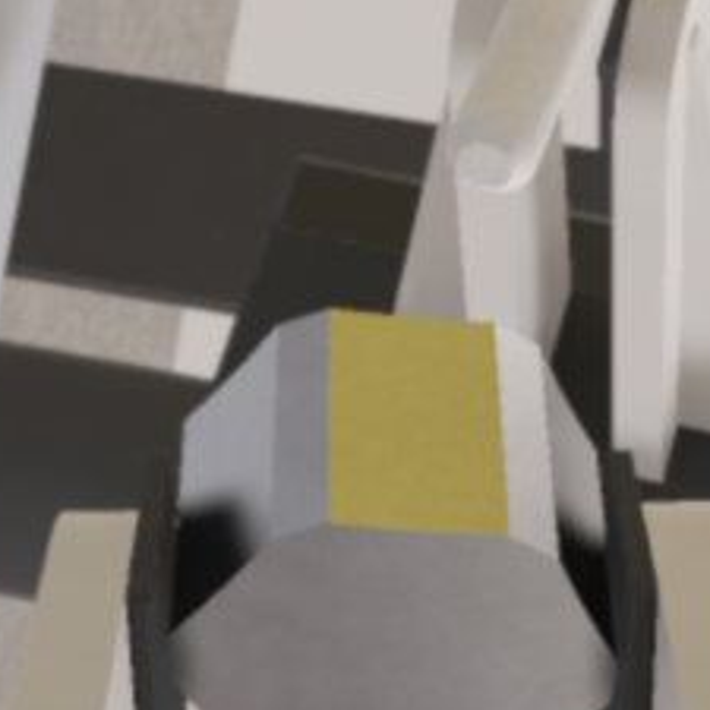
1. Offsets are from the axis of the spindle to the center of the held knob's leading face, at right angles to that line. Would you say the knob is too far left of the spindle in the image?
No

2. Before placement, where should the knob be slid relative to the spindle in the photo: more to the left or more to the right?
It should be slid more to the left.

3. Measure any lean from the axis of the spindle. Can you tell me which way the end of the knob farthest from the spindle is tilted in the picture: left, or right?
Right

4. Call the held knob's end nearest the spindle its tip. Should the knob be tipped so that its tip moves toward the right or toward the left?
Its tip should move toward the right.

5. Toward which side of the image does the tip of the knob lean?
Left

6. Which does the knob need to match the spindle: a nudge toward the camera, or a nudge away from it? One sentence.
It needs a nudge away from the camera.

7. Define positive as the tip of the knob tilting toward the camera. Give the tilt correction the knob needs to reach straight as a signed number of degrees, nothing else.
6.6

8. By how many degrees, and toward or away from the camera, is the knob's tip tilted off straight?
6.6 degrees, away from the camera.
